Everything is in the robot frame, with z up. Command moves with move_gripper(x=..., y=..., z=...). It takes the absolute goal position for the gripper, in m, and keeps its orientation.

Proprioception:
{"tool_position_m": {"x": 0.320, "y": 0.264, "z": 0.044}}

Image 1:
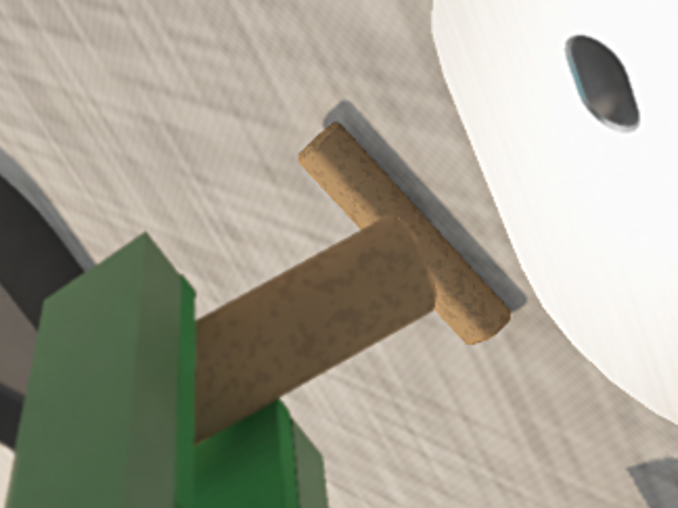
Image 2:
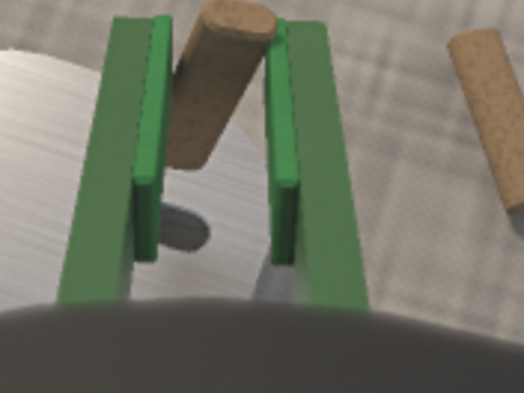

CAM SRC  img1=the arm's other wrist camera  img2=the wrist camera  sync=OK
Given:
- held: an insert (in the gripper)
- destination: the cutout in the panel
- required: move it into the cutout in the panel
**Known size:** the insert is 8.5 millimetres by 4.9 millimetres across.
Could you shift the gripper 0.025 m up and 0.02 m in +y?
move_gripper(x=0.320, y=0.284, z=0.069)

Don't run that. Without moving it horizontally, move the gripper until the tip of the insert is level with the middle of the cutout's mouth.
move_gripper(x=0.320, y=0.264, z=0.023)
